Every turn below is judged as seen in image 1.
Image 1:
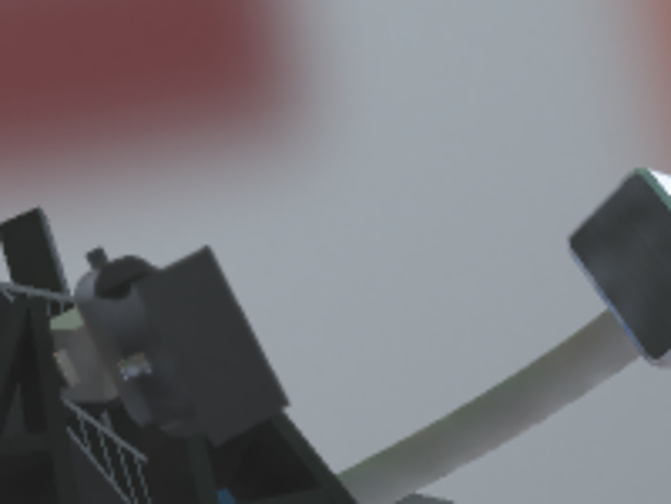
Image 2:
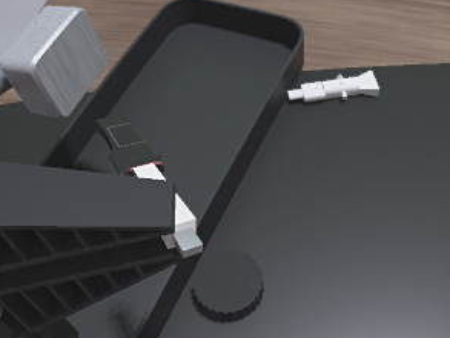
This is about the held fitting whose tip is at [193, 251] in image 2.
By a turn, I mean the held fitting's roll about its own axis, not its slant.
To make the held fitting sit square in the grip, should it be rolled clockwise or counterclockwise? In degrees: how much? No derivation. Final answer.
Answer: Clockwise, 19.8 degrees
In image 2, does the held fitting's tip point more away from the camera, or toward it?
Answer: Toward
